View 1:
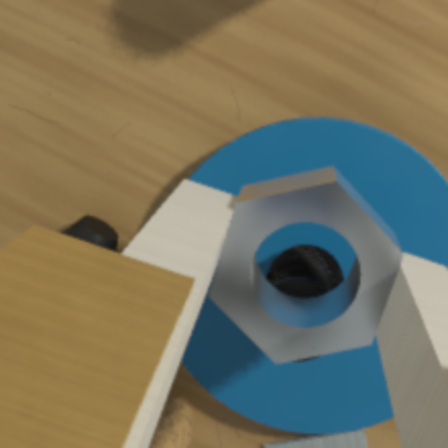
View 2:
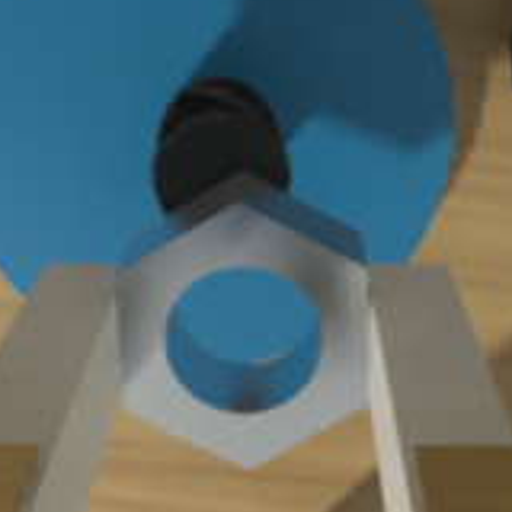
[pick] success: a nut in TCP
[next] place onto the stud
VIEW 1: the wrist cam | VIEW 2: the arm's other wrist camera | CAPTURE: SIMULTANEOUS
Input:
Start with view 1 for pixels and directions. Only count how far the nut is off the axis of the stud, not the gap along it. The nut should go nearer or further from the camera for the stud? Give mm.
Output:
Further, 16.4 mm.
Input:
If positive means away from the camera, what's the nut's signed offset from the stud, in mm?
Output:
-16.4 mm
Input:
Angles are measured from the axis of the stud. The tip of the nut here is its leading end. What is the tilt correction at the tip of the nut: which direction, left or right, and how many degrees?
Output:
Right, 4°
